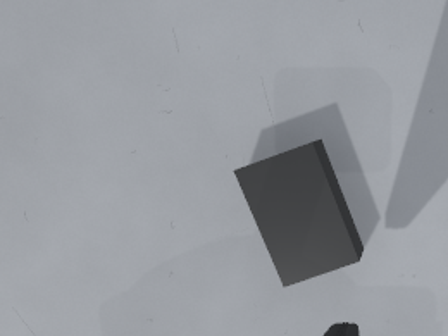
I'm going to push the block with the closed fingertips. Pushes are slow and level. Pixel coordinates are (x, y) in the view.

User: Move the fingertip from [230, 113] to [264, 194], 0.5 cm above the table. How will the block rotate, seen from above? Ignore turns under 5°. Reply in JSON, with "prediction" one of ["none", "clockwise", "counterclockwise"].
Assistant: {"prediction": "counterclockwise"}
